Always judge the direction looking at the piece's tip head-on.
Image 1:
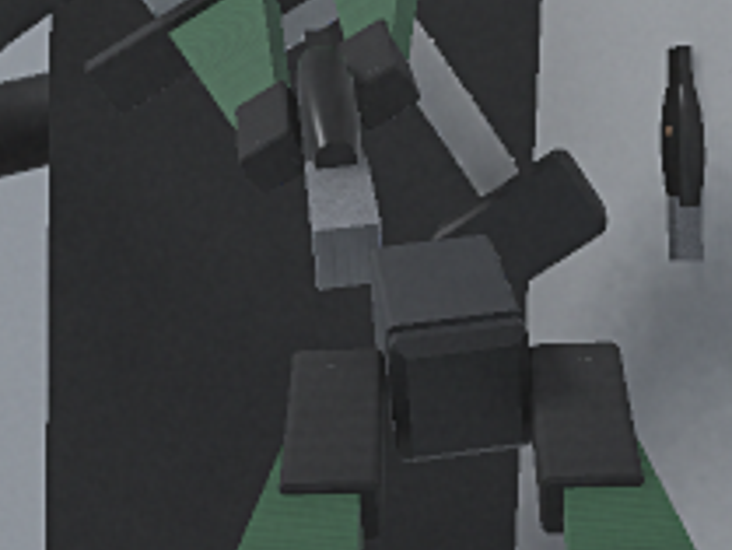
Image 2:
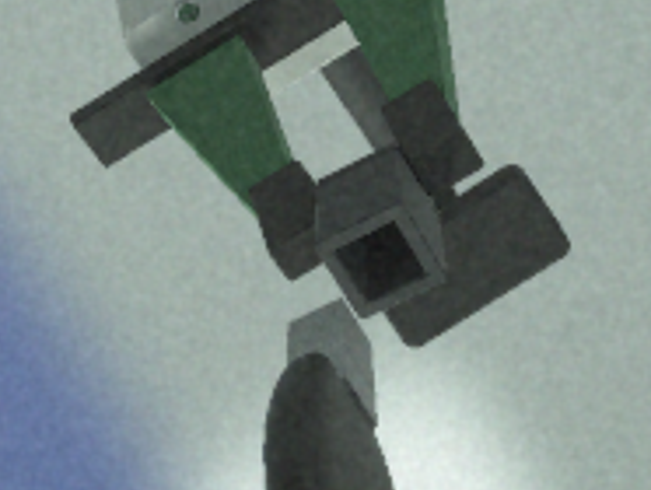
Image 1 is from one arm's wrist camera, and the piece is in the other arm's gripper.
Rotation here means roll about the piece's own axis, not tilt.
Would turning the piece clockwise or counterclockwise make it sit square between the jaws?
counterclockwise
